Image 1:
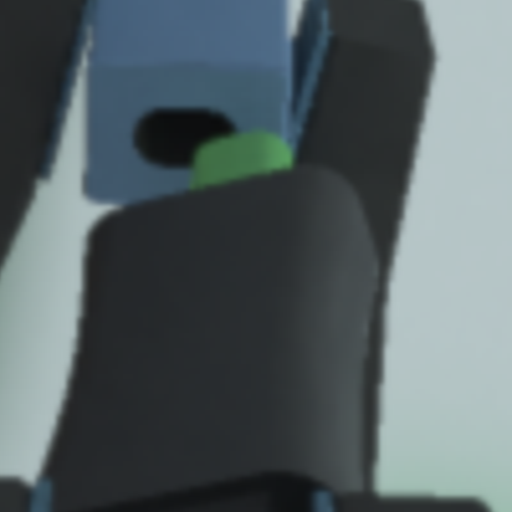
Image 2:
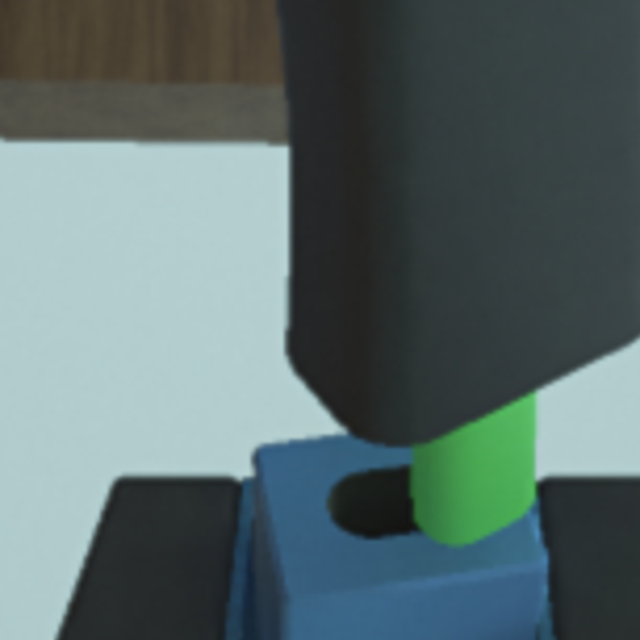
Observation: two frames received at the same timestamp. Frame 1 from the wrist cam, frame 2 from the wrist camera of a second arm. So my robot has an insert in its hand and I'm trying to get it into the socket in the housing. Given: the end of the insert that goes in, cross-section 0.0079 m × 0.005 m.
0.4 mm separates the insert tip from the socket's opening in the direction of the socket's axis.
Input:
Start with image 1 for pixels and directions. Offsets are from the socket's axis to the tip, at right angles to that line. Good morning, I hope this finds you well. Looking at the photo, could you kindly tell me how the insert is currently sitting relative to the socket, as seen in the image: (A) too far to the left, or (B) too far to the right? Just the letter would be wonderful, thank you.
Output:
B

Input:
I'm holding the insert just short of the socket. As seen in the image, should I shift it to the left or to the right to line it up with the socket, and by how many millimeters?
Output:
To the left, 4.6 mm

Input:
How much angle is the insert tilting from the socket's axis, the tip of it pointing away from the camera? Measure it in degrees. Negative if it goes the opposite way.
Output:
0.6

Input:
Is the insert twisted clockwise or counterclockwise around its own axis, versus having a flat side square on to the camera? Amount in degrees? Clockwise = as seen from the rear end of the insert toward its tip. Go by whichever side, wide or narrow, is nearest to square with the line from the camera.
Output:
Counterclockwise, 23.5 degrees

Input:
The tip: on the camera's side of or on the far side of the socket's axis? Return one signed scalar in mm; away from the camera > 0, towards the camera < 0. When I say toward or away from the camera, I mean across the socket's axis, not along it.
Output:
1.7

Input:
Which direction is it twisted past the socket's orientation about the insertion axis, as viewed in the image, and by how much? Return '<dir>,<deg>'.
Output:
counterclockwise,20.0

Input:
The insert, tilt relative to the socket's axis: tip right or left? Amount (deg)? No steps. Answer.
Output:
Right, 3.4 degrees
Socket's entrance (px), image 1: [185, 138]
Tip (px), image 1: [243, 161]
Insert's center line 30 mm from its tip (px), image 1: [214, 387]
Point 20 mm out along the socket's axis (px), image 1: [177, 280]
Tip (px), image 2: [475, 505]
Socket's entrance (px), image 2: [395, 500]
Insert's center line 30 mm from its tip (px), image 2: [469, 95]
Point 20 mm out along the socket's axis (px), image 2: [405, 241]
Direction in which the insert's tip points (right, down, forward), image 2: [0.03, 0.87, 0.50]
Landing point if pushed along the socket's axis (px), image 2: [474, 509]
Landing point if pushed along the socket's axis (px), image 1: [243, 158]

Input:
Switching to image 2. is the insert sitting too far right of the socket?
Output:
yes

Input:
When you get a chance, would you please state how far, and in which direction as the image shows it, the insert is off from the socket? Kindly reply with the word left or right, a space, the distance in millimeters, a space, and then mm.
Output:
right 4.9 mm
